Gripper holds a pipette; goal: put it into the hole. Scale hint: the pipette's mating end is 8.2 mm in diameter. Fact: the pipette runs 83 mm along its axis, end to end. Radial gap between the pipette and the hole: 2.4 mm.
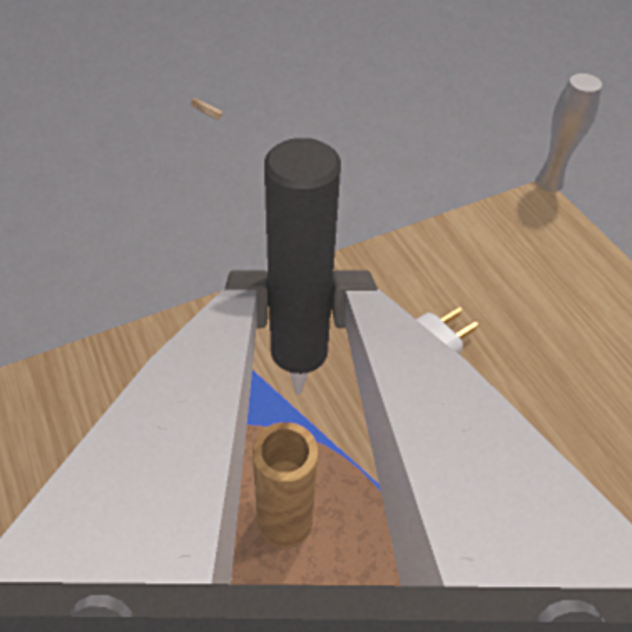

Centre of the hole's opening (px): [285, 450]
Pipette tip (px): [298, 392]
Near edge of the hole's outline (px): [284, 472]
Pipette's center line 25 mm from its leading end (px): [299, 339]
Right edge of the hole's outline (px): [309, 450]
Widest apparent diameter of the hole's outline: 48 px
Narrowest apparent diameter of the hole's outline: 43 px
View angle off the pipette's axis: 32°
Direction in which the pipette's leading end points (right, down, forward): [0.02, 0.65, 0.76]
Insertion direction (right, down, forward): [0.01, 0.65, 0.76]
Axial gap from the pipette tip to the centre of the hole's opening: 7.1 mm
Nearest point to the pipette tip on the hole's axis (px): [285, 437]
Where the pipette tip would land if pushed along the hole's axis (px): [298, 405]
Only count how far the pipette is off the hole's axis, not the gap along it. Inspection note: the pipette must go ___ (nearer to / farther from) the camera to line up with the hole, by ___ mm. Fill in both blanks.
Nearer to, 13.9 mm
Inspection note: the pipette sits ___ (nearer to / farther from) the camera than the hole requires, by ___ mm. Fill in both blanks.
Farther from, 13.9 mm
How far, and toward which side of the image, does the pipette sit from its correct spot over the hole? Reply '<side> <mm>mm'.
right 3.3mm
